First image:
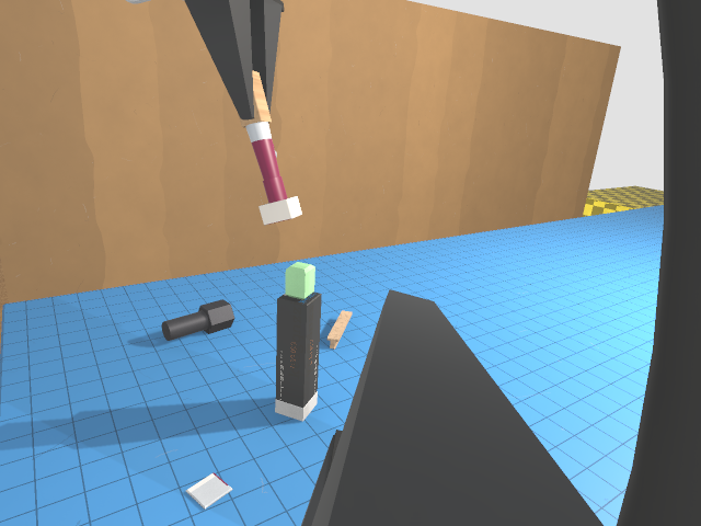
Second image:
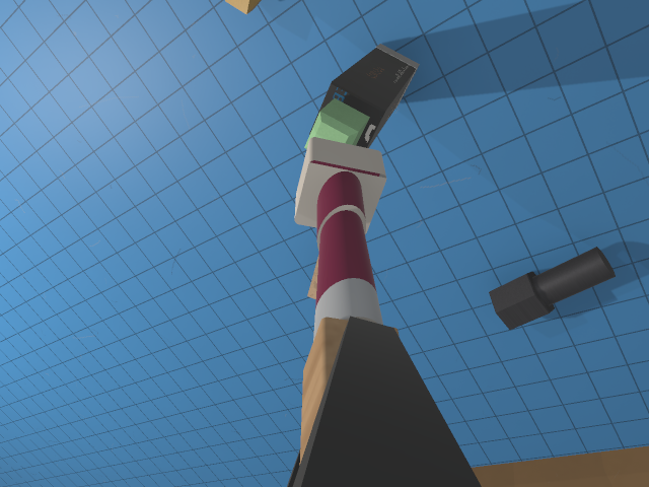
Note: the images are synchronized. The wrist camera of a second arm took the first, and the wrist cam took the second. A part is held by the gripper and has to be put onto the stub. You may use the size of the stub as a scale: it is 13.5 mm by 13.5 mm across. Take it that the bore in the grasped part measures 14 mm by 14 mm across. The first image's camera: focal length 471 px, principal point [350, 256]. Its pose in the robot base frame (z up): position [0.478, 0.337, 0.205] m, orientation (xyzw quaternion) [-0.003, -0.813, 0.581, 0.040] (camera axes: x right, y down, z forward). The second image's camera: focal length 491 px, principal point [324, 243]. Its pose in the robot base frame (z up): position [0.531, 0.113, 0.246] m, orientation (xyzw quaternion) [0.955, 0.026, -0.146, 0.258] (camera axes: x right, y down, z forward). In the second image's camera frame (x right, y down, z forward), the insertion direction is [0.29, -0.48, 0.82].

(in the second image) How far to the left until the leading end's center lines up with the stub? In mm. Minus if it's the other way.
+10.8
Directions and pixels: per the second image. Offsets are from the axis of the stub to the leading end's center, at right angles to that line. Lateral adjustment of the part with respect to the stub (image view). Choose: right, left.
Left
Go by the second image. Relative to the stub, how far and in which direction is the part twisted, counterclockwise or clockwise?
It's twisted 9° counterclockwise.
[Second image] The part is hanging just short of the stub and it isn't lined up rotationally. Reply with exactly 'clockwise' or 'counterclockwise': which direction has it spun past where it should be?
counterclockwise
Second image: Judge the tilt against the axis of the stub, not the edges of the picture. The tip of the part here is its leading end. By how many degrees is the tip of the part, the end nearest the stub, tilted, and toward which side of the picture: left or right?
17° to the left
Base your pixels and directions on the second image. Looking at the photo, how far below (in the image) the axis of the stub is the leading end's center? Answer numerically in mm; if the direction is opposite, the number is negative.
-1.7
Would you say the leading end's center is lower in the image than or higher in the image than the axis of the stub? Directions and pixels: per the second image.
higher
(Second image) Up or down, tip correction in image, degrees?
Down 9°
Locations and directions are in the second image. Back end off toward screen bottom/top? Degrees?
Toward screen bottom, 9°
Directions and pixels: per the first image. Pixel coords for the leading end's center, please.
[283, 219]
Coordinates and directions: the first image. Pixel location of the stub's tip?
[300, 265]
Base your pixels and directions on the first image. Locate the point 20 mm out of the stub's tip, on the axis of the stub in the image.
[301, 234]
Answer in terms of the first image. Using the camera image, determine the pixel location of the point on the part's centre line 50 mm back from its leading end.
[260, 135]
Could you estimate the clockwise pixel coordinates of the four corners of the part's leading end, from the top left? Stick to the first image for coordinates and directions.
[263, 225], [275, 220], [303, 214], [292, 218]
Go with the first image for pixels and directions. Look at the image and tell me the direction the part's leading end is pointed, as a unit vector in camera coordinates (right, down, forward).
[0.24, 0.95, 0.17]
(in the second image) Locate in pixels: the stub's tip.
[328, 142]
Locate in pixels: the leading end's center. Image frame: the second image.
[337, 174]
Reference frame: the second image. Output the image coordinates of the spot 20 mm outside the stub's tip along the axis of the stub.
[308, 164]
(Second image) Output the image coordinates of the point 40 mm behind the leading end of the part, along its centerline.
[344, 284]
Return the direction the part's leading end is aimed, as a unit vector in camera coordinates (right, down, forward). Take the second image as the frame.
[-0.01, -0.64, 0.77]
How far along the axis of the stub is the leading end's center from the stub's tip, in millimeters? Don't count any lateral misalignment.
28.7 mm
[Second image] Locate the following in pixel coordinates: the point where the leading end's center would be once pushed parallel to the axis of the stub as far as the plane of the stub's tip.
[363, 139]
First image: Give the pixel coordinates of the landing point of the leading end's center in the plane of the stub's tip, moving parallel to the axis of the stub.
[282, 265]
